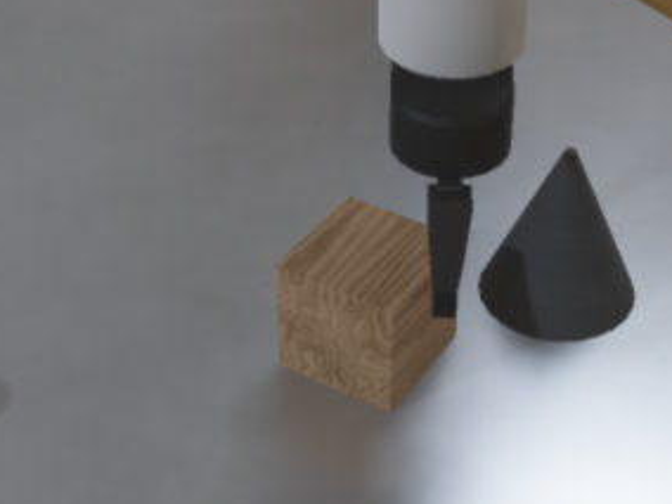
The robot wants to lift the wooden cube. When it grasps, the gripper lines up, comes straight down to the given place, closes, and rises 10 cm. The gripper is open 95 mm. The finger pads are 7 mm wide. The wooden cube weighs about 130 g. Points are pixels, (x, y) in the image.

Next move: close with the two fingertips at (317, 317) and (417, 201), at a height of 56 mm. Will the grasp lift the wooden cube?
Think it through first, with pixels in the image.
Way in: clear.
The fingers overlap it by 4 mm from their tips.
Width at the pads: 60 mm
Once gripped, the pads press on it head-on.
Weight: about 130 g
Center of mass: (369, 302), 1 mm horizontally from the middle of where it's gripped
The pads can hold that.
Answer: Yes.
